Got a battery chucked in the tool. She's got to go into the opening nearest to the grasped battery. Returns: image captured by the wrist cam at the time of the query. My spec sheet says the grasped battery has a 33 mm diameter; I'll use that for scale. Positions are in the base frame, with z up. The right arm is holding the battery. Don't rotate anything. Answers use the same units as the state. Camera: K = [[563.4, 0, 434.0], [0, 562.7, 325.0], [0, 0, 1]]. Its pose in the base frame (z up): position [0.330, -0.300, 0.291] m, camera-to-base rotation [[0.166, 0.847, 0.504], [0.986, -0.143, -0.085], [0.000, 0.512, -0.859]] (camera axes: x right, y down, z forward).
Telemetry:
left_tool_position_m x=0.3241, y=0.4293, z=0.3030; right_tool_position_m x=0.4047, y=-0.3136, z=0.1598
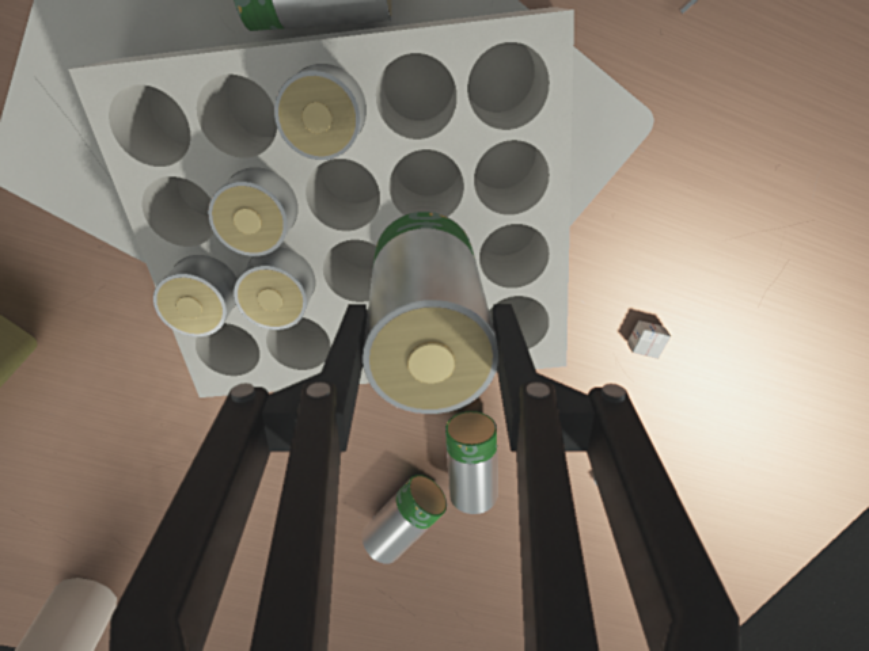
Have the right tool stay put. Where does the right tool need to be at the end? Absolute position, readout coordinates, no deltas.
x=0.4047, y=-0.3136, z=0.1598
